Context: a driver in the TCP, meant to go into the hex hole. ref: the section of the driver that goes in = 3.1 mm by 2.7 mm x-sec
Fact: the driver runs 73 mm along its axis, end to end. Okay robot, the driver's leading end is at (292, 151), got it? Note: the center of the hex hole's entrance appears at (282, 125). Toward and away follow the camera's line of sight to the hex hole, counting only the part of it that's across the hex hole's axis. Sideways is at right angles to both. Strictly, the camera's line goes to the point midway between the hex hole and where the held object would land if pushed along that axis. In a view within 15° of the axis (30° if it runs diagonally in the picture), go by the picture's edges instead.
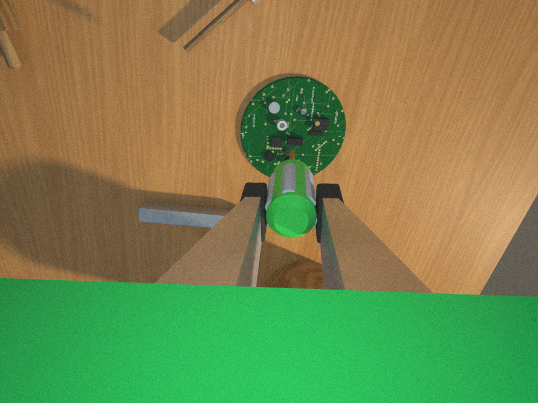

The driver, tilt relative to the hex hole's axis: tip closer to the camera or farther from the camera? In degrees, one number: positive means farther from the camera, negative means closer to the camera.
5.3
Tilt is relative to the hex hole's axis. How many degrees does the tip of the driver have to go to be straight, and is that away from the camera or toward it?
5.3°, toward the camera
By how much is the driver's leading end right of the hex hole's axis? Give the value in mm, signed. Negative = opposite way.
-1.7
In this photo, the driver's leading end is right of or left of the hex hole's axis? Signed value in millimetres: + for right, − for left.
-1.7
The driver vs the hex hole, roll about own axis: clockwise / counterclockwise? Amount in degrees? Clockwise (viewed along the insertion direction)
Can't tell exactly from this view: probably between 9.0 degrees clockwise and 44.0 degrees counterclockwise. A closer look or another angle would help.
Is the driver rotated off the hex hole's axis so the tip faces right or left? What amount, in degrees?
8.8 degrees right
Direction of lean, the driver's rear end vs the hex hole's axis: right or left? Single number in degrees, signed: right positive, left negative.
-8.8
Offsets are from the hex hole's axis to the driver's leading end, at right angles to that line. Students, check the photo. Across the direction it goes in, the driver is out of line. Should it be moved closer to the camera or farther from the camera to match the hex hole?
Farther
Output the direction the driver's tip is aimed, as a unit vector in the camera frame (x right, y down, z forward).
[0.07, -0.48, 0.88]
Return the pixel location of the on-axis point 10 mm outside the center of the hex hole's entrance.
(284, 129)
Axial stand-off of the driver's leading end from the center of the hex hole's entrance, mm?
52.2 mm
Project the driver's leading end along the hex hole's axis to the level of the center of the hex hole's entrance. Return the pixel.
(279, 125)
